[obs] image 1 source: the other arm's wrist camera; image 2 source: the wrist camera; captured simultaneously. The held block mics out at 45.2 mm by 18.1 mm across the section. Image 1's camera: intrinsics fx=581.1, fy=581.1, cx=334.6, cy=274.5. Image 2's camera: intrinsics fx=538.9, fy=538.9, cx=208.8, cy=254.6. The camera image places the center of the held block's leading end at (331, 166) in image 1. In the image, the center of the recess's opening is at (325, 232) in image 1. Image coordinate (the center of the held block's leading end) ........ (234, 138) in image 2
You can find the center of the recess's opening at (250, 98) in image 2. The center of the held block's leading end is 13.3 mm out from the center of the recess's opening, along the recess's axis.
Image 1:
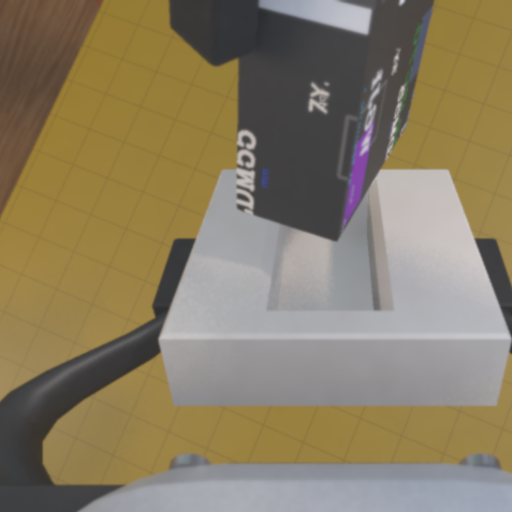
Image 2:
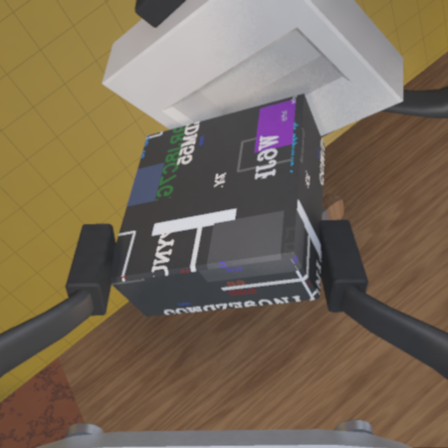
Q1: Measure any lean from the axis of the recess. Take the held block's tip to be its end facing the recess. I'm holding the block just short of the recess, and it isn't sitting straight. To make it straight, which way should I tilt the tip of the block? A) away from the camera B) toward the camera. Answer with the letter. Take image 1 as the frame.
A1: B

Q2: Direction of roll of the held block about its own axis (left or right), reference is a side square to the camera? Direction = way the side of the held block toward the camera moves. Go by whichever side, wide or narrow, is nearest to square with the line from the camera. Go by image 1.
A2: left

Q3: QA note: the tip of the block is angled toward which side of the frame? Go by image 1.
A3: Left

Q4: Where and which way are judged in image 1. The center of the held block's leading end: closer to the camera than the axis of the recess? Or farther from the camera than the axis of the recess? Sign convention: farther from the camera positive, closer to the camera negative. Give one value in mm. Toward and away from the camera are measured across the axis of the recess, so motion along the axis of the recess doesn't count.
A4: 3

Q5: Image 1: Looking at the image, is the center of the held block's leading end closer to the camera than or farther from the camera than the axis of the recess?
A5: farther

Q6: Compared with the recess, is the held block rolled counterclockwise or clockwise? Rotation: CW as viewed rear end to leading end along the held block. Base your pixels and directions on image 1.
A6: clockwise

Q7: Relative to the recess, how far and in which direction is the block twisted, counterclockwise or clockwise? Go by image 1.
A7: It's twisted 19° clockwise.

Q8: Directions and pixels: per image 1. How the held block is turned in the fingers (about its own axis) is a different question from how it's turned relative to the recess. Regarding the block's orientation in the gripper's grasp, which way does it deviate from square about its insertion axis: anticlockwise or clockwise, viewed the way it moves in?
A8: Anticlockwise

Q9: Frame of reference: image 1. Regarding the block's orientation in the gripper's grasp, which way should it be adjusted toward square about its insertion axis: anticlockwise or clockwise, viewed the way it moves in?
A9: Clockwise
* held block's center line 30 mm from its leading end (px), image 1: (354, 4)
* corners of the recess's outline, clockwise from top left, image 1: (284, 181), (368, 181), (381, 303), (265, 303)
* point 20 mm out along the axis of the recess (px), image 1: (324, 139)
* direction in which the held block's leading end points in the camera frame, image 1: [-0.12, 0.74, 0.67]
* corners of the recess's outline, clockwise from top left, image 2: (171, 111), (295, 36), (342, 82), (217, 144)
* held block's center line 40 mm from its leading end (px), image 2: (214, 258)
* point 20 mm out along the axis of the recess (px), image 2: (242, 157)
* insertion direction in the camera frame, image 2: [0.14, -0.91, 0.40]
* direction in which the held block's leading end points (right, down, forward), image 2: [0.14, -0.82, 0.55]
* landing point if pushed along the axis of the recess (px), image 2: (239, 99)
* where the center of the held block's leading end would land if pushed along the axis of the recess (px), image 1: (332, 225)
